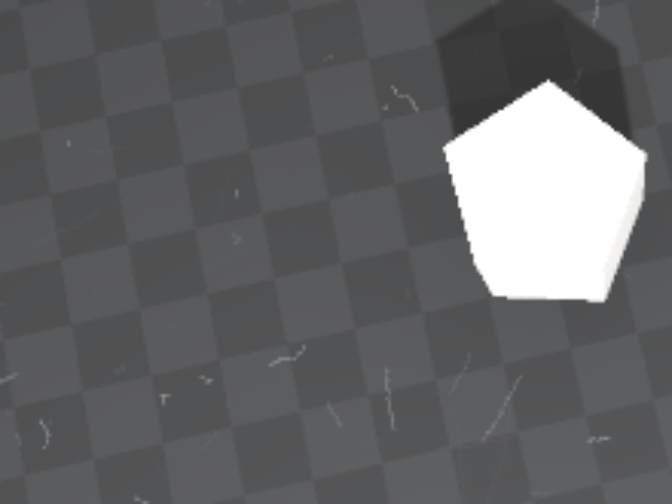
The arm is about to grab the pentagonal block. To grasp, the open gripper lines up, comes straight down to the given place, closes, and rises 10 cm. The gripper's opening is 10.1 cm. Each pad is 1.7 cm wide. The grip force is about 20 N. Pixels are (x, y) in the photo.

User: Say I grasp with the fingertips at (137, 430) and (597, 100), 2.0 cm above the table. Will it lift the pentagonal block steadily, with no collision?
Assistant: Yes.
